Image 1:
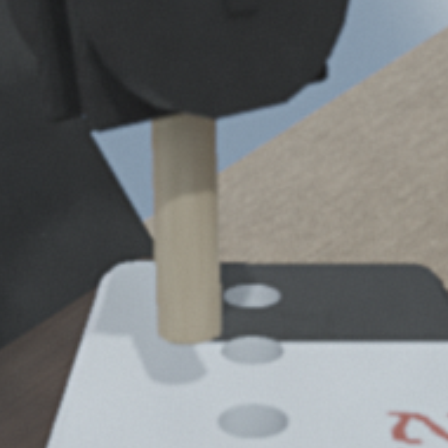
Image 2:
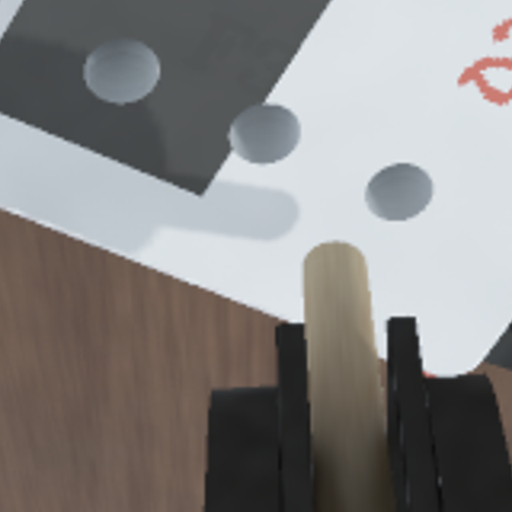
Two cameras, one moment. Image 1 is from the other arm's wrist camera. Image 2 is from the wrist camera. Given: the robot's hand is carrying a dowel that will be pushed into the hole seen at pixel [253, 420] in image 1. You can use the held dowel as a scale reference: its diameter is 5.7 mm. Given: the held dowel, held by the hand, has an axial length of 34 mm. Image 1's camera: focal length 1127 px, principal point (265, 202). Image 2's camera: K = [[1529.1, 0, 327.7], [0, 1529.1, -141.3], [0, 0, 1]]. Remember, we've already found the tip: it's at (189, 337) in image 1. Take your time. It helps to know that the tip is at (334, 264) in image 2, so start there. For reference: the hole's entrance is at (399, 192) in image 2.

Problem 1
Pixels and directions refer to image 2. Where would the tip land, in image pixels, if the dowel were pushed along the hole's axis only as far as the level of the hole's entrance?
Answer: (324, 222)
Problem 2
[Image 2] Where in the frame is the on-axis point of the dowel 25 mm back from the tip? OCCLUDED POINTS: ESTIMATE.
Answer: (352, 476)
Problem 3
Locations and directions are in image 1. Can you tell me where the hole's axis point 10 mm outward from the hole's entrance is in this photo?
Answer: (254, 315)
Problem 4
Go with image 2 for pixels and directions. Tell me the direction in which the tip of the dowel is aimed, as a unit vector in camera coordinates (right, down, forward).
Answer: [-0.05, -0.36, 0.93]
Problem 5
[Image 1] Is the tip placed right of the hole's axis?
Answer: no
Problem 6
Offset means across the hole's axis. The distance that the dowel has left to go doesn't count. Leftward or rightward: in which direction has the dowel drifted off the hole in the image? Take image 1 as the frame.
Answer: Leftward
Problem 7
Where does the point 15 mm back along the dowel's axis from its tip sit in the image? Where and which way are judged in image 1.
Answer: (185, 172)
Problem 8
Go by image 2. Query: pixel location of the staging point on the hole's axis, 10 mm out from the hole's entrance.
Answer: (421, 262)
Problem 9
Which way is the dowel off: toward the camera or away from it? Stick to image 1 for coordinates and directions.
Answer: Away from the camera, 5 mm.
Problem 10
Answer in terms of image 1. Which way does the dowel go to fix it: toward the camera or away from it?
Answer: Toward the camera, 5 mm.
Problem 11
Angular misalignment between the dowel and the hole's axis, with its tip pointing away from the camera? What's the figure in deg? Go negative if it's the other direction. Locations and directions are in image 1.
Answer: -6
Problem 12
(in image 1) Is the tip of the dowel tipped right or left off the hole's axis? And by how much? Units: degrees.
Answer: right, 1°
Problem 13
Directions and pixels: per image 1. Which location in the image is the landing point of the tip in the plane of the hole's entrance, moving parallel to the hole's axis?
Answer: (189, 396)
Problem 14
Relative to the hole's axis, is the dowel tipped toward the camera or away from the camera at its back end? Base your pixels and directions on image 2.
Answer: toward
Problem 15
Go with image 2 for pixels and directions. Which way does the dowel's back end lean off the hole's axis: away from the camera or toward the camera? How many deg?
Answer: toward, 4°
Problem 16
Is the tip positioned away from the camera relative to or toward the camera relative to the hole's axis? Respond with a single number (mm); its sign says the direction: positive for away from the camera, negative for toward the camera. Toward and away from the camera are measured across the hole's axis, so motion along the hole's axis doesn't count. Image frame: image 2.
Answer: 1
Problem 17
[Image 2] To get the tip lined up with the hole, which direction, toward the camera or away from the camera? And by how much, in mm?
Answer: toward, 1 mm
